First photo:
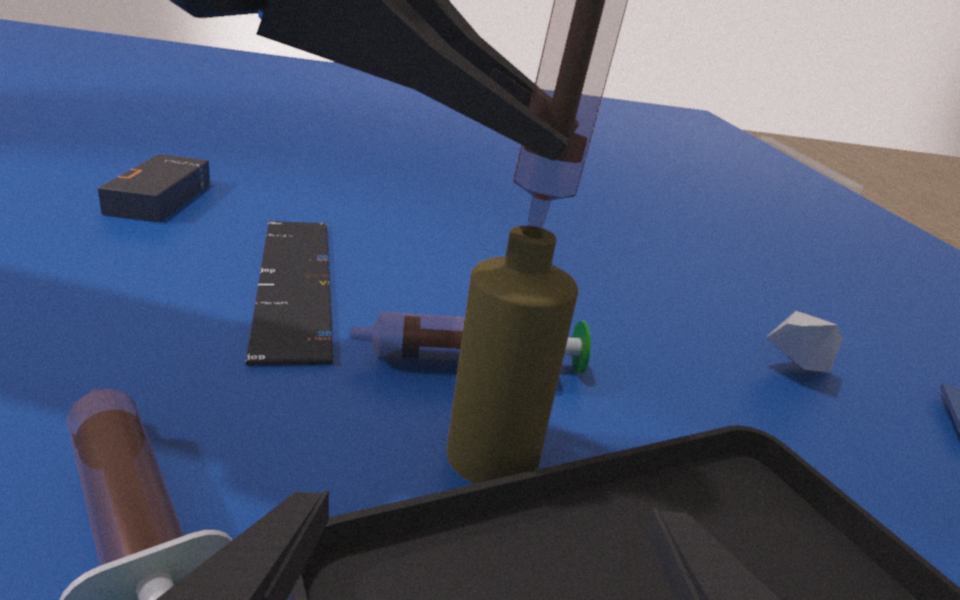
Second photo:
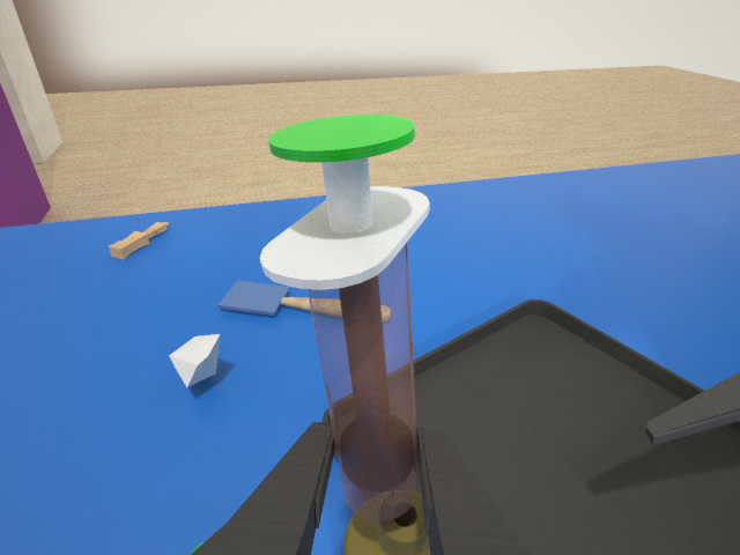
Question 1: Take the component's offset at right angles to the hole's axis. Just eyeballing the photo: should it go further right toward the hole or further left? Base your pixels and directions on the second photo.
It should go further right.
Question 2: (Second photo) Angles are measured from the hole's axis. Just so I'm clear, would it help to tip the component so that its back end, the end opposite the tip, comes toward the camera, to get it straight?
Yes
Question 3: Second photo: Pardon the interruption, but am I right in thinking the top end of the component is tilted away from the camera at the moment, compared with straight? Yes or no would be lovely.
Yes
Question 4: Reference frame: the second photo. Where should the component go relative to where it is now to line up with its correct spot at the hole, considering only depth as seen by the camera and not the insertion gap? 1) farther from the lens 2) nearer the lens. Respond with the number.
1
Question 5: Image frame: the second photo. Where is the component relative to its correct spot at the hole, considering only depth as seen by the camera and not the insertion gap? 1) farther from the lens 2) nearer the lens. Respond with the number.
2
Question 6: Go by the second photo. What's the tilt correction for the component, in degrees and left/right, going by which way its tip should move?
5.3° left
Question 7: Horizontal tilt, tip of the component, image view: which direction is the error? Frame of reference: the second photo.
Right
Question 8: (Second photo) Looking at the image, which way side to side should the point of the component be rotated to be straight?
Left
